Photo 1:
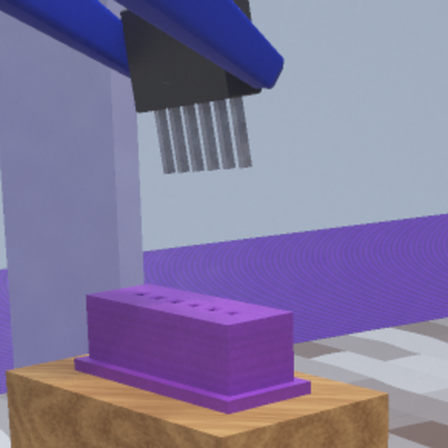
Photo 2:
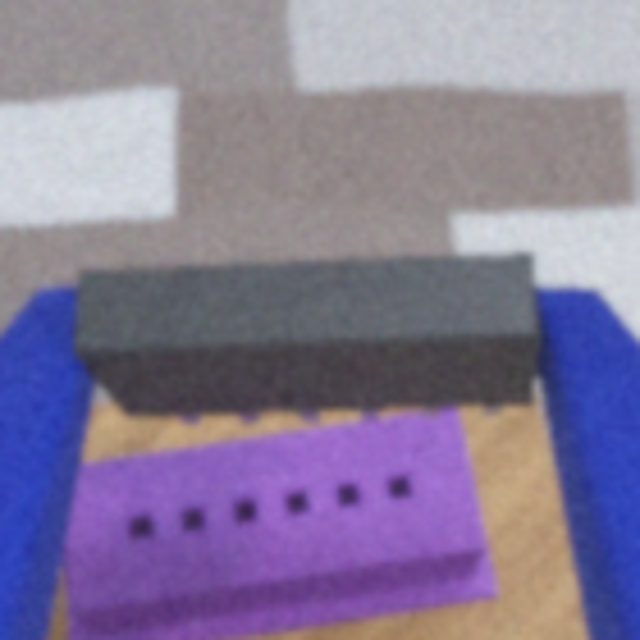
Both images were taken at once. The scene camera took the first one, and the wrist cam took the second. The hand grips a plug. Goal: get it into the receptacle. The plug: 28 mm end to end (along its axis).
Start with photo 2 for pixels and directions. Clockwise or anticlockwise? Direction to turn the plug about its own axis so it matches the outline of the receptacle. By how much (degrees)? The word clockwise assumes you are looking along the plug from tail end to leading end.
Anticlockwise, 9°
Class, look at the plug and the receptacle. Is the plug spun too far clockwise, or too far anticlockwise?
clockwise
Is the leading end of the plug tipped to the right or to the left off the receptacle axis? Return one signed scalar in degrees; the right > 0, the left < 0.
+6
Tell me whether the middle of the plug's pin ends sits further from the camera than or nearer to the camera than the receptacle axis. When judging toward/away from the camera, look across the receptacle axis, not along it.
Further
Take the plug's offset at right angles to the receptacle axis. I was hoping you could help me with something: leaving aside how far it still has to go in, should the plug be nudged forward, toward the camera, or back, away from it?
forward
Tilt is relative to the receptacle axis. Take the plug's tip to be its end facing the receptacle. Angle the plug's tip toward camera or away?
toward
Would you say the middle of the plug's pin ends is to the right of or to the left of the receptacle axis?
Right
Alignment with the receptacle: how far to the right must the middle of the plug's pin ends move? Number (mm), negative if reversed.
-6.4
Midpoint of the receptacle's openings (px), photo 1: (185, 302)
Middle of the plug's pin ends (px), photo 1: (206, 170)
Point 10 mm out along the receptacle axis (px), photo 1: (183, 245)
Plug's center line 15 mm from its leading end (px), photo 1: (192, 78)
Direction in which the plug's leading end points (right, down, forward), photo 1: [0.16, 0.96, 0.23]
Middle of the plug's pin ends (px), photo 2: (340, 412)
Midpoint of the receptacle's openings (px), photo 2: (271, 506)
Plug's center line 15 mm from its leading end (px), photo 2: (322, 359)
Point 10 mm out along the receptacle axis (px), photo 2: (268, 474)
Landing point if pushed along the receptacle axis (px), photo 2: (336, 493)
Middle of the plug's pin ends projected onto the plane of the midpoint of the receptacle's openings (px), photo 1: (209, 307)
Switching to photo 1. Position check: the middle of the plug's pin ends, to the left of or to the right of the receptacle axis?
Right
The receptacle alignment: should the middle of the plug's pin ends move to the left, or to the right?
Left
